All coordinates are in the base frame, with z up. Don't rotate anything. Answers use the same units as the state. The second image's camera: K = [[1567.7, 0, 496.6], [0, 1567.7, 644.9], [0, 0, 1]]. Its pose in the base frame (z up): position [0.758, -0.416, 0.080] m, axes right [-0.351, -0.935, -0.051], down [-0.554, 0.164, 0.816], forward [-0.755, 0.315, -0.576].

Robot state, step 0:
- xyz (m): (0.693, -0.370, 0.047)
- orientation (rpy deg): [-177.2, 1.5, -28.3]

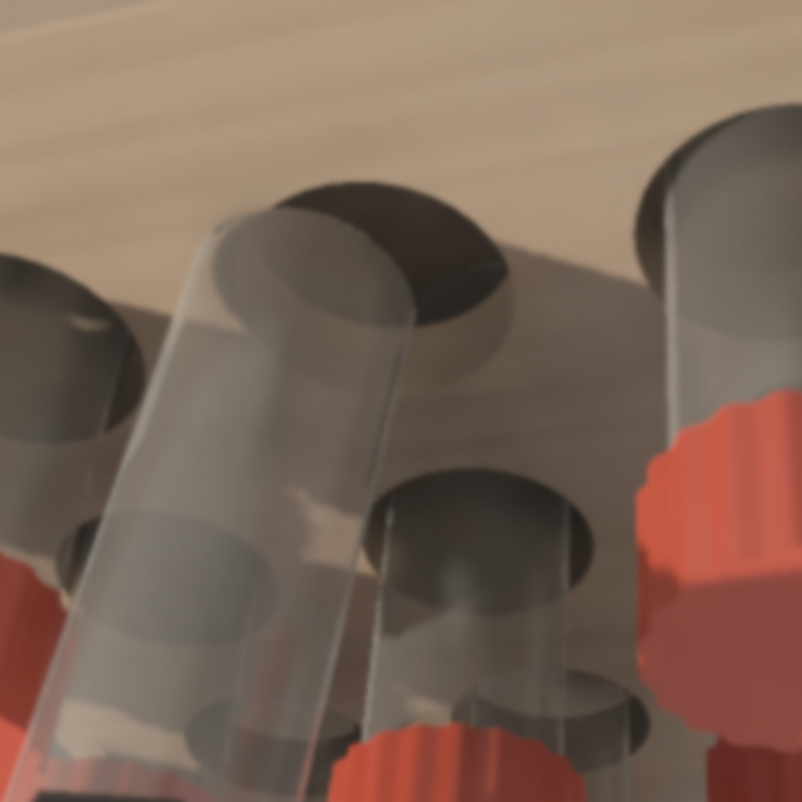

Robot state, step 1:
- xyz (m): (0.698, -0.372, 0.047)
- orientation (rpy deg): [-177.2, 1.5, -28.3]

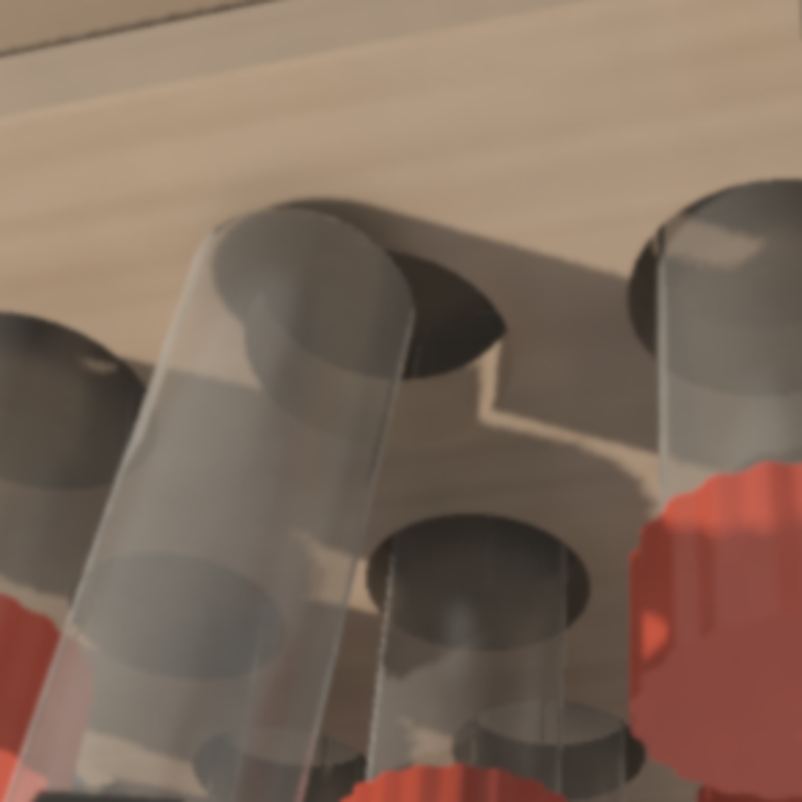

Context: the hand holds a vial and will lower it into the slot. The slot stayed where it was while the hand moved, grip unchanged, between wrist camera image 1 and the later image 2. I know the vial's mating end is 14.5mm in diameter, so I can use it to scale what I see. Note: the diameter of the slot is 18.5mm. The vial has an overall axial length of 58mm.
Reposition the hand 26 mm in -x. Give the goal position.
(0.672, -0.372, 0.047)

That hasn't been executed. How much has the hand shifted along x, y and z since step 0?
(0.005, -0.002, 0.000)
